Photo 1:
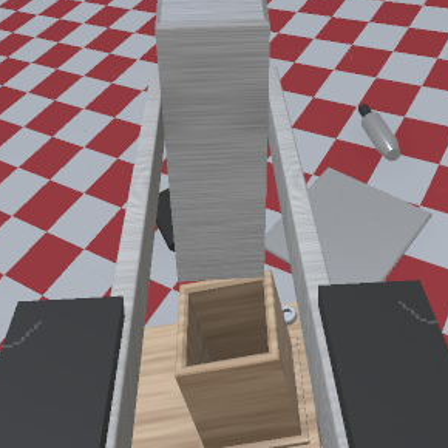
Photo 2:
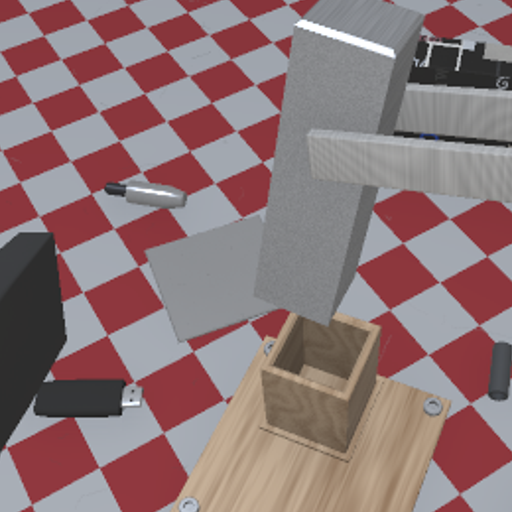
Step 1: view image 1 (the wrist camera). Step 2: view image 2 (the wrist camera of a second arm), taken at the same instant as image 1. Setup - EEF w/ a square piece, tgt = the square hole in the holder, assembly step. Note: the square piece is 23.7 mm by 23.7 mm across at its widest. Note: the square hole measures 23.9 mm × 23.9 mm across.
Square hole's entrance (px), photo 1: x=225, y=318
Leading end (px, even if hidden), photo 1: x=219, y=244
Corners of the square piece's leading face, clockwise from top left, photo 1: x=183, y=215, x=253, y=212, x=259, y=276, x=182, y=280
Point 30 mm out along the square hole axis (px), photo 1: x=202, y=249
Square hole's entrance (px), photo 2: x=321, y=346
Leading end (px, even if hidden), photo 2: x=304, y=289
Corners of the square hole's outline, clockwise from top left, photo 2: x=302, y=306, x=370, y=329, x=343, y=389, x=272, y=363
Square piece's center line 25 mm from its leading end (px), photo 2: x=318, y=226
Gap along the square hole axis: 22.7 mm
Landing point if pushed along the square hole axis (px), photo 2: x=305, y=331
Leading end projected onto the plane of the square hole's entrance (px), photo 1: x=236, y=296
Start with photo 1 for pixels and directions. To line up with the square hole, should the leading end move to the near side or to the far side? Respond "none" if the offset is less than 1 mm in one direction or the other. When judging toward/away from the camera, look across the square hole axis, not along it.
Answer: Near side
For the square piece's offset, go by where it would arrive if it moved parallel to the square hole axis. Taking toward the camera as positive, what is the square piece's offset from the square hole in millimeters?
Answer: -5.9 mm
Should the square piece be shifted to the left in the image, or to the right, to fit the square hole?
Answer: It should be shifted to the left.
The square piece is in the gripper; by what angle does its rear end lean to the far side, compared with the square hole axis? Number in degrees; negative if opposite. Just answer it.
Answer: -8.4
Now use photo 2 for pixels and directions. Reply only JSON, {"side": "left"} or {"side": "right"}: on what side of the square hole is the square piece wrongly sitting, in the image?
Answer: {"side": "left"}
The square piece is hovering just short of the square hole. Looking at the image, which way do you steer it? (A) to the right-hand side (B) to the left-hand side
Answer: A
